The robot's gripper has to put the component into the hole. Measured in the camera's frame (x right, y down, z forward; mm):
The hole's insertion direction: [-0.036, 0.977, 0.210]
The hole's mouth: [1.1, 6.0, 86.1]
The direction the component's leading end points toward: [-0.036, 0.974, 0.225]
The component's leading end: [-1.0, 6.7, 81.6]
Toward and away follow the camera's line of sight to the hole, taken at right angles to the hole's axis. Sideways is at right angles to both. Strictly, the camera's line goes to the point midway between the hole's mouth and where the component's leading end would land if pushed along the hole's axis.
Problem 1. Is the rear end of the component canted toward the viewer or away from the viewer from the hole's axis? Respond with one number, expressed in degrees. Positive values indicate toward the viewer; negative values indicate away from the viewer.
+0.9
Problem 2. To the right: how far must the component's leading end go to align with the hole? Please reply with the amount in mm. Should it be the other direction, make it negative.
+2.1
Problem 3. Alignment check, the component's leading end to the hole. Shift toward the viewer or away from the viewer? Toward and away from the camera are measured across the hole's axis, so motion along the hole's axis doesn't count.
Away
